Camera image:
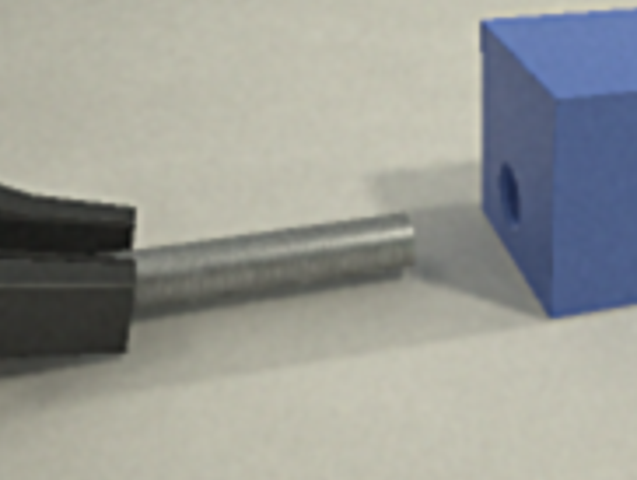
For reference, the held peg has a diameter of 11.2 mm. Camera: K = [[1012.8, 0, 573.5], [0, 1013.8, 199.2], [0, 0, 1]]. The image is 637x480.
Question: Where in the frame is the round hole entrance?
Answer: [509, 196]
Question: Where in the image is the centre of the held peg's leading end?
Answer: [408, 239]
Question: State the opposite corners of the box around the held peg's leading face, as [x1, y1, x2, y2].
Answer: [402, 212, 415, 265]
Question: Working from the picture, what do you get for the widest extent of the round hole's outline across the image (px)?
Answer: 58 px
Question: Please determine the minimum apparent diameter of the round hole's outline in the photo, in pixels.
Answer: 15 px
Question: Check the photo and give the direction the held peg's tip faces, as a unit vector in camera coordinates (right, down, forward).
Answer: [0.93, -0.13, 0.34]
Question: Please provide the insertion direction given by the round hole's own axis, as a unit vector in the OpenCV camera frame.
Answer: [0.94, -0.13, 0.33]
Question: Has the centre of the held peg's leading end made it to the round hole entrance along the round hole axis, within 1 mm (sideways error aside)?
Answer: No
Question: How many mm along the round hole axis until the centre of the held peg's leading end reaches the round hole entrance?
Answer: 21.4 mm
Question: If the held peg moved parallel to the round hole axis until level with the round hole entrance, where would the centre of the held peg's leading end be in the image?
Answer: [509, 224]
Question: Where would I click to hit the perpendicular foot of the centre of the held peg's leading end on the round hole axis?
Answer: [407, 210]
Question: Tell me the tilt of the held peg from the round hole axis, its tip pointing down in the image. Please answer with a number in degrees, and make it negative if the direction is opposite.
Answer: -0.2
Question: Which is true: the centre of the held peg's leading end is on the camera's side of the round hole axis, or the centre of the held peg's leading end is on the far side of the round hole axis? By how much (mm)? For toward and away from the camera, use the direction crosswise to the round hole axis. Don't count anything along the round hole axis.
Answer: Can't tell exactly from this view: somewhere between 5.0 mm to the camera's side and 7.0 mm to the far side. A closer look or another angle would help.
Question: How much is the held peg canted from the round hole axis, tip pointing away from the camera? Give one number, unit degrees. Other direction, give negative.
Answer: +0.5
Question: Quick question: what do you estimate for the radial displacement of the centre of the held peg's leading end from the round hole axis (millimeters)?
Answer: 6.7 mm
